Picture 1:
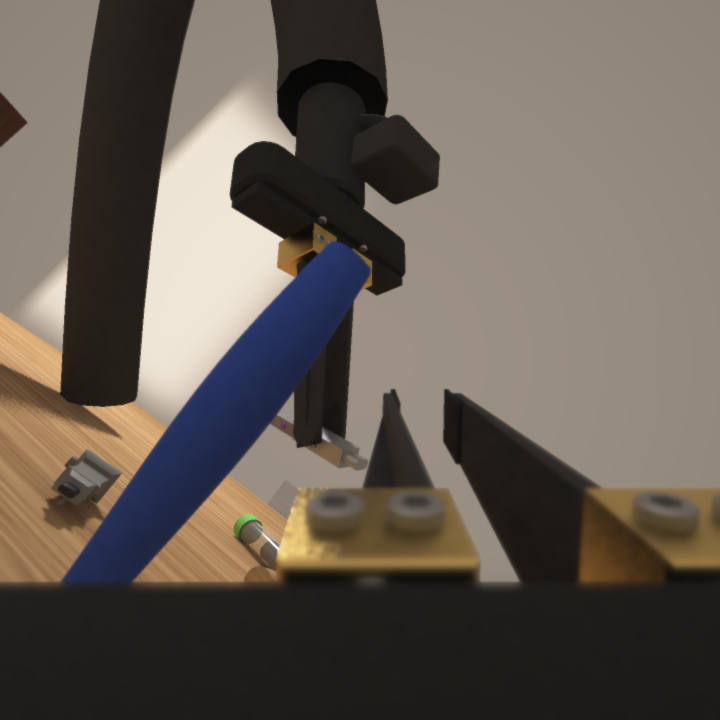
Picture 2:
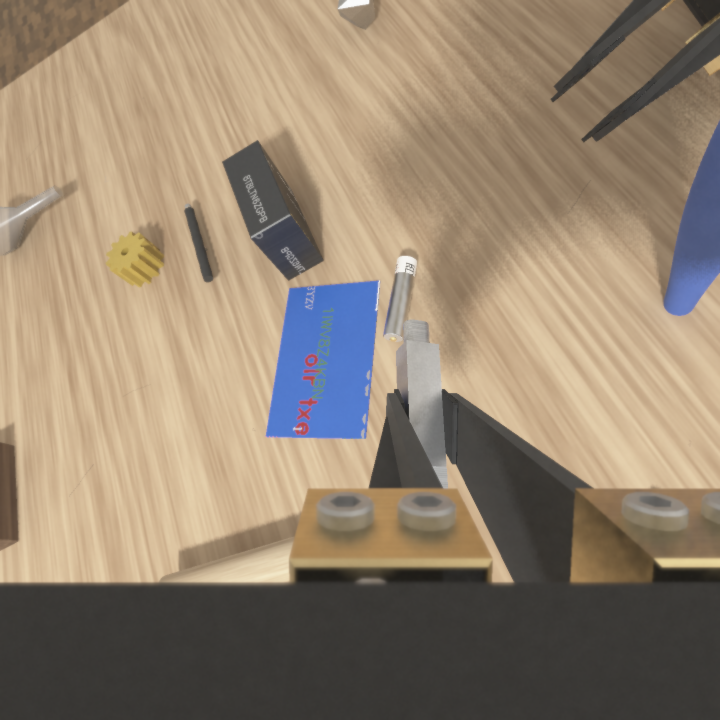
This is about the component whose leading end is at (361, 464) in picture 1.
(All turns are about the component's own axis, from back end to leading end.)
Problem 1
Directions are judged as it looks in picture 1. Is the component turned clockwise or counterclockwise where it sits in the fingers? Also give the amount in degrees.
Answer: counterclockwise, 17 deg

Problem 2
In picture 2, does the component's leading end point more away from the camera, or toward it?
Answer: away
